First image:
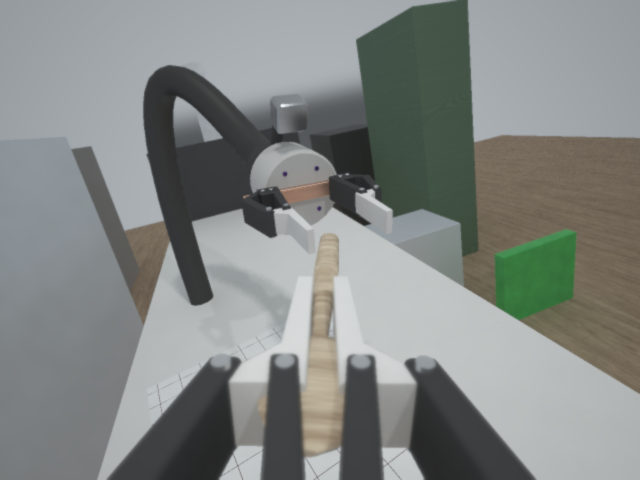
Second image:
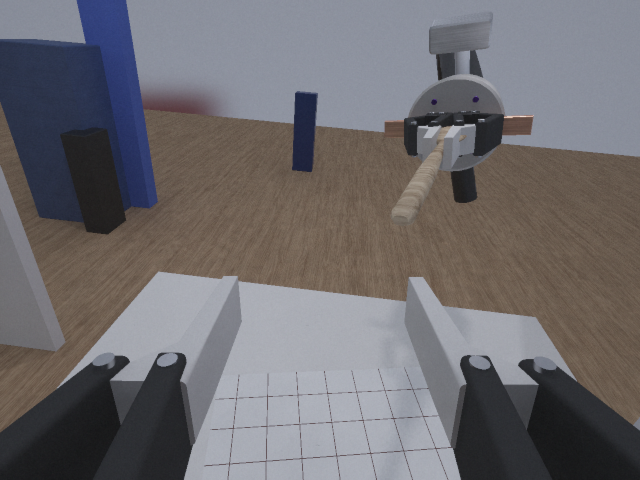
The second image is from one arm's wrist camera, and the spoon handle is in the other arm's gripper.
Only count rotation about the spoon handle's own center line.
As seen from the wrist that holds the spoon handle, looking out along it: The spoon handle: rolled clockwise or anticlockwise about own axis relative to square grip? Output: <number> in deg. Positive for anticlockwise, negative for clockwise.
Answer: 0
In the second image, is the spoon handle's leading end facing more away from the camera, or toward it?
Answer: toward
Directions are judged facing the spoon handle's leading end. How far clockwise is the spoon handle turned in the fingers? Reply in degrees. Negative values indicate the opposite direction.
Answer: 0
